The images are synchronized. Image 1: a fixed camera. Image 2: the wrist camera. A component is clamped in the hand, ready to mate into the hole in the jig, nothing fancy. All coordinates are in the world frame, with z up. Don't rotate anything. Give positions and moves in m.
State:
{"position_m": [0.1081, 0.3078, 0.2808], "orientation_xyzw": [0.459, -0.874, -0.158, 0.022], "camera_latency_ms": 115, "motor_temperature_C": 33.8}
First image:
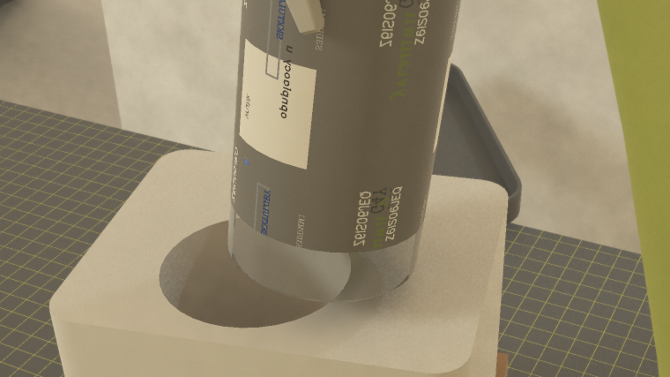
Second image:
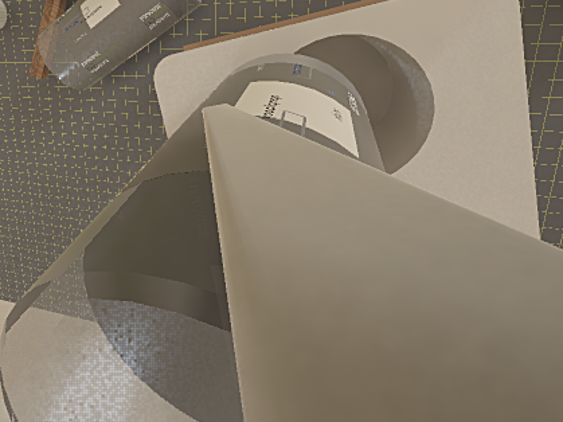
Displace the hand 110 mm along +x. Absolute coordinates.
[0.2181, 0.3078, 0.2808]
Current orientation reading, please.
[0.459, -0.874, -0.158, 0.022]
